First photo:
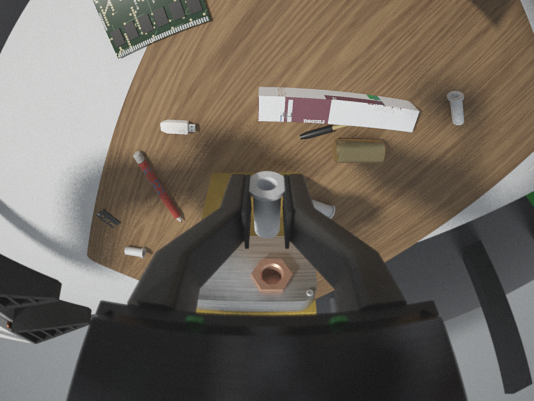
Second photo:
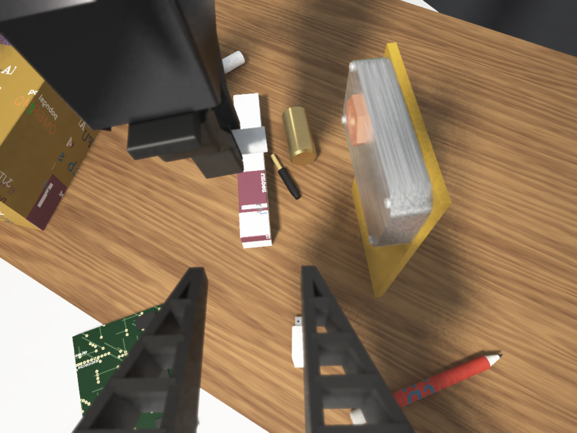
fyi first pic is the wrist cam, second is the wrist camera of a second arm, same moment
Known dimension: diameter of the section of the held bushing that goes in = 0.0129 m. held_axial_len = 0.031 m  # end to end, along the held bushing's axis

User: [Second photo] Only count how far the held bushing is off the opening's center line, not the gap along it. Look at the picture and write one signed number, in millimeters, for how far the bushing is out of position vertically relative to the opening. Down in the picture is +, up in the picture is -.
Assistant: +3.8 mm
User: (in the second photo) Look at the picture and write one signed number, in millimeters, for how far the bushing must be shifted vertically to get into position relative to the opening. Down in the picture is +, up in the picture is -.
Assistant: -3.8 mm
